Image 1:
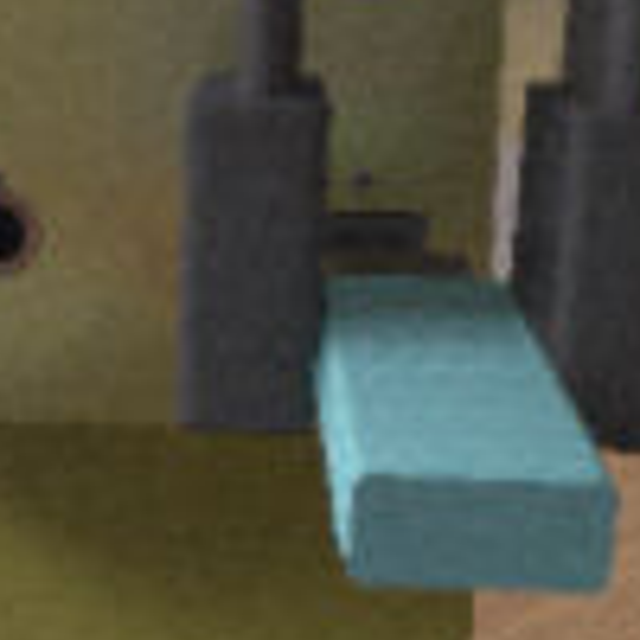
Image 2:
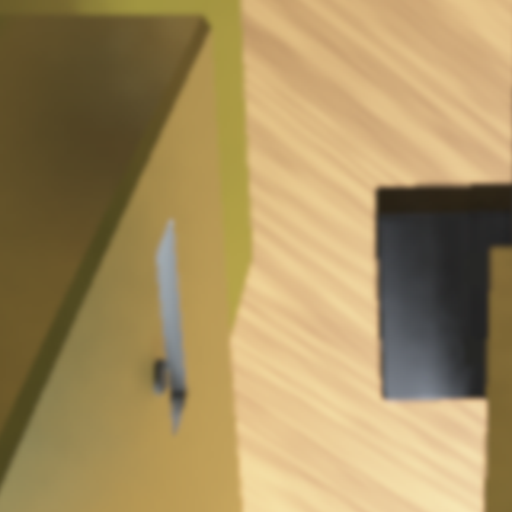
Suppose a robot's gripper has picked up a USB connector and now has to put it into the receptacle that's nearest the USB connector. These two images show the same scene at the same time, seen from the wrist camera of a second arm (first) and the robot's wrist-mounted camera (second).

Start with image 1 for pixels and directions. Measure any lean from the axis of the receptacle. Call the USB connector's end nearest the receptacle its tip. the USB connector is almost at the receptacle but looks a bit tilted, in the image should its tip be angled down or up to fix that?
its tip should be angled down.

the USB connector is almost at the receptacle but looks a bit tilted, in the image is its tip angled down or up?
its tip is angled up.

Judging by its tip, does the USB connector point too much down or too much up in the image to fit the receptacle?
up

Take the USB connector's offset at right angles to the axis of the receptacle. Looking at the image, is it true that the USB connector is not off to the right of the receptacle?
No

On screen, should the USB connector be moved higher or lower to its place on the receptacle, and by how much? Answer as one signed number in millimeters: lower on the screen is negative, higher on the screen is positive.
+0.7 mm

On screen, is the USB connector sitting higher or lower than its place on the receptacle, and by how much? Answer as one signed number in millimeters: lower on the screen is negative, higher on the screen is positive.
-0.7 mm
